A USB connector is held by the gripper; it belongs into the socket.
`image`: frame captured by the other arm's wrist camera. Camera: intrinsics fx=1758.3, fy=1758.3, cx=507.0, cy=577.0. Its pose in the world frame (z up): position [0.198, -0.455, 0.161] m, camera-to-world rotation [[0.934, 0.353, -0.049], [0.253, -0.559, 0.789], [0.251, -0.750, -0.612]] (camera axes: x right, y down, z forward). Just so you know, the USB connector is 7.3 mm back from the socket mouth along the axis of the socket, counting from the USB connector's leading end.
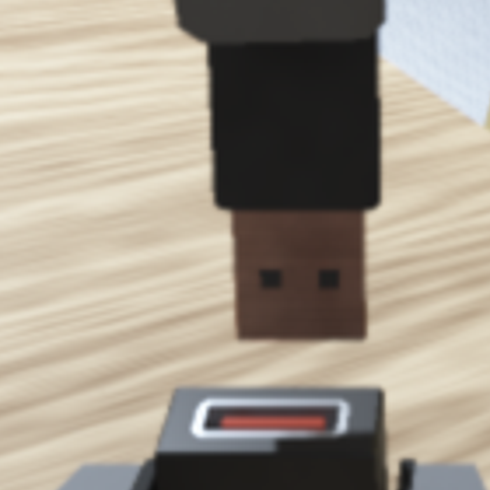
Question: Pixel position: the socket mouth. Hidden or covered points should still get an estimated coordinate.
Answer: (271, 418)
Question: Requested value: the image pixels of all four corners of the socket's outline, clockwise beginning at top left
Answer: (207, 404), (341, 404), (337, 432), (199, 432)
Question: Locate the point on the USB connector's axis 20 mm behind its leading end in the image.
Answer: (296, 114)
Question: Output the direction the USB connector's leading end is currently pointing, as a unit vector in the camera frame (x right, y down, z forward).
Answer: [-0.01, 0.94, 0.33]
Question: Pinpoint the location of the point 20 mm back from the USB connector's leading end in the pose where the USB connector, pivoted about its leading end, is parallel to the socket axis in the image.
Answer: (286, 129)
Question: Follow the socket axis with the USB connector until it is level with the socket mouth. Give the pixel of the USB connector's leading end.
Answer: (307, 404)
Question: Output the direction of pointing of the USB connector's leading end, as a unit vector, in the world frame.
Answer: [0.30, -0.27, -0.91]
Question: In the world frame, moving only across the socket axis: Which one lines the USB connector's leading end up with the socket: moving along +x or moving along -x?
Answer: -x
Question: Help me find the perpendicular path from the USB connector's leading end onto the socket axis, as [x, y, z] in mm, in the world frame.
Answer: [-2.3, -3.3, -0.6]
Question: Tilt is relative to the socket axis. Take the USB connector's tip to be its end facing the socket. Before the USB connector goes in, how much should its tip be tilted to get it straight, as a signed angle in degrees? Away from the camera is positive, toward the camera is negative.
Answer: +15°
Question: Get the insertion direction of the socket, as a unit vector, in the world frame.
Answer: [0.26, 0.00, -0.97]
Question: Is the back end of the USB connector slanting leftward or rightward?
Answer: It slants rightward.
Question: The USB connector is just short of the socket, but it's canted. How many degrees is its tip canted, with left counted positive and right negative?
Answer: +3°
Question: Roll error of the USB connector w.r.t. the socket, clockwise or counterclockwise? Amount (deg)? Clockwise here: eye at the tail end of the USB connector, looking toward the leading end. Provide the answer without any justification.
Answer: Counterclockwise, 4°
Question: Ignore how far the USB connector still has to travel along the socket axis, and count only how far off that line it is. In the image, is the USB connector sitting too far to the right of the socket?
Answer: Yes
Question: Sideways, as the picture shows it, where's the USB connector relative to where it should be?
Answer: Too far right
